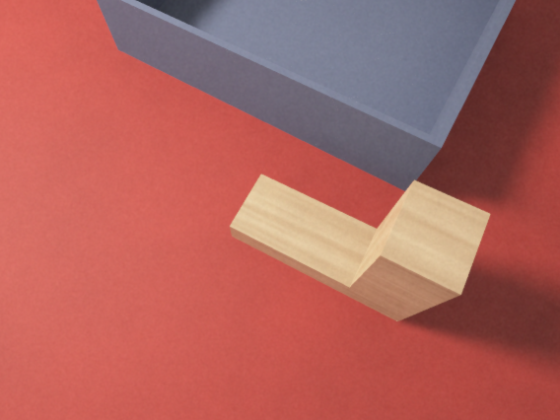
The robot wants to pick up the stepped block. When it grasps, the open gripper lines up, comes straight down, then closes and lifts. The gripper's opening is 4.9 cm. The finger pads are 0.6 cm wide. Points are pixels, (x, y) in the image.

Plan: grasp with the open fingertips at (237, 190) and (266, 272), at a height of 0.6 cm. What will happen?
It slips out as the fingers close.
